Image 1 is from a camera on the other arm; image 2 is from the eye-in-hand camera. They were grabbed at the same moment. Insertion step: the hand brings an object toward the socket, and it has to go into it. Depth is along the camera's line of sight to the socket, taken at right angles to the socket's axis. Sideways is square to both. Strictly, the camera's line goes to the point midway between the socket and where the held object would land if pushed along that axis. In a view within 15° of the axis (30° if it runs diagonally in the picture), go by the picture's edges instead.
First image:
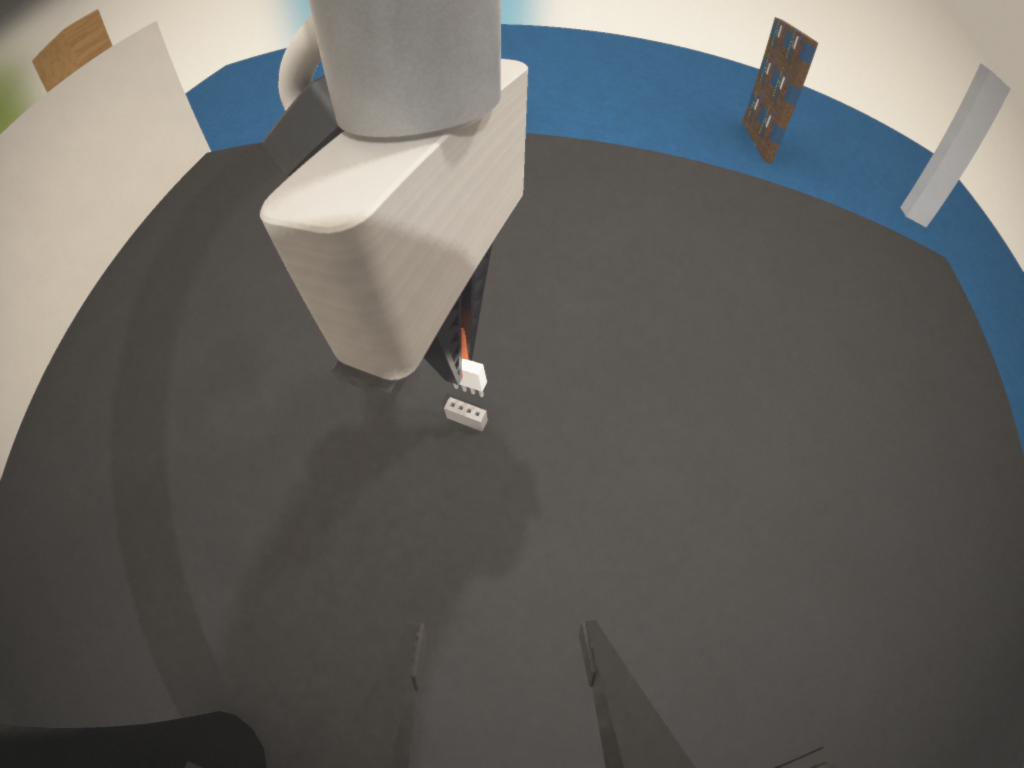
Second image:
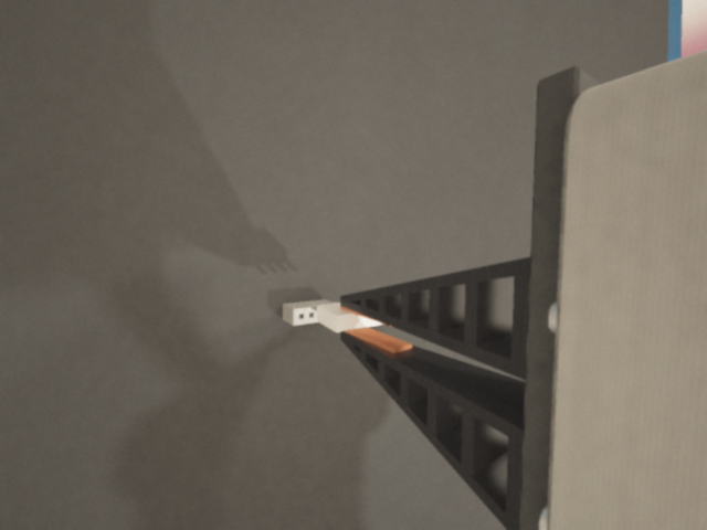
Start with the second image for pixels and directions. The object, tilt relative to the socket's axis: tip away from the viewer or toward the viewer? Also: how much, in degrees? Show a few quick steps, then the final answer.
If it were straight, the object would be seen about 31° from end-on
It's seen about 28° from end-on
Its back end leans 31 - 28 = 3° toward the viewer, so its tip points away from the viewer
Answer: 3 degrees away
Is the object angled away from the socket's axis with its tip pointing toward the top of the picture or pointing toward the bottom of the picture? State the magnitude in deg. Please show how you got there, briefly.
Tip at (328, 304)
20 mm back along its center line: (350, 314)
If it were straight, that would be at (353, 313)
The difference has a component of 2.2 px toward the bottom of the picture
At about 2.59 px/mm, that's 2.2 / 2.59 = 0.8 mm
Its back end leans asin(0.8 / 20) = 2° that way, so its tip points toward the top of the picture
Answer: 2 degrees up
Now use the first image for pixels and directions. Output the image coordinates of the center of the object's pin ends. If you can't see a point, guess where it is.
(469, 391)
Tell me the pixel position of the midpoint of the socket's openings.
(464, 409)
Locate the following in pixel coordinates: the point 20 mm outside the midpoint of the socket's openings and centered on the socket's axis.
(461, 391)
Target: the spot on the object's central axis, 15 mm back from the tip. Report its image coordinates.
(464, 377)
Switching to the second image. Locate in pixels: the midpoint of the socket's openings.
(316, 314)
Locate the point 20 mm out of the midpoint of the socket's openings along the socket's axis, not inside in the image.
(338, 323)
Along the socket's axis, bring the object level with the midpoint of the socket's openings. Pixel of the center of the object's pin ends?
(318, 300)
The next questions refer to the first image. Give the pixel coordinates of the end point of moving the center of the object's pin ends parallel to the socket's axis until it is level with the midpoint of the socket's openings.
(470, 400)
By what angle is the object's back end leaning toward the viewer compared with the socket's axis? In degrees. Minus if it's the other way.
-1
